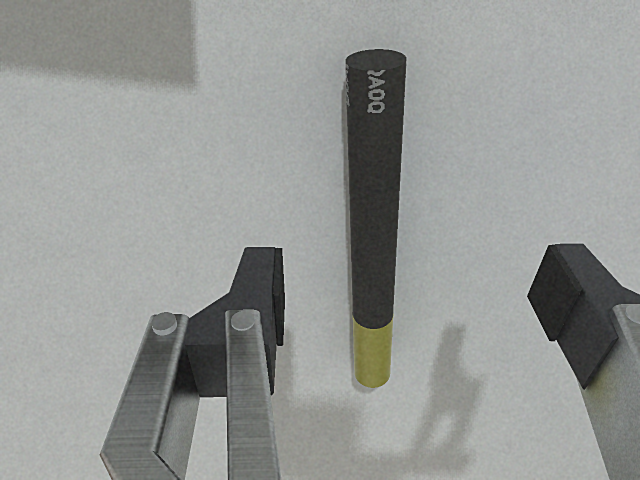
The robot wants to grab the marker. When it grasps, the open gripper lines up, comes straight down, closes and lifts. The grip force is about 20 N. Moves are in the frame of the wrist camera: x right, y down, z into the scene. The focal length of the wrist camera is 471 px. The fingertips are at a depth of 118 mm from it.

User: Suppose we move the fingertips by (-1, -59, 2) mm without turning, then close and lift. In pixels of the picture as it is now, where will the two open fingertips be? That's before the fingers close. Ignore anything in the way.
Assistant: (278, 42) and (527, 42)

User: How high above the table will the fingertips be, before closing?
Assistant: 9 mm

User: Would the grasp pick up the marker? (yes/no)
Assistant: yes

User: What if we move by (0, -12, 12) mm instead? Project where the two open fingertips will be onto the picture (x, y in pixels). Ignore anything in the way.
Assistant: (287, 229) and (516, 226)

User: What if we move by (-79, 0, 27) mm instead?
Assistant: (32, 267) and (242, 265)
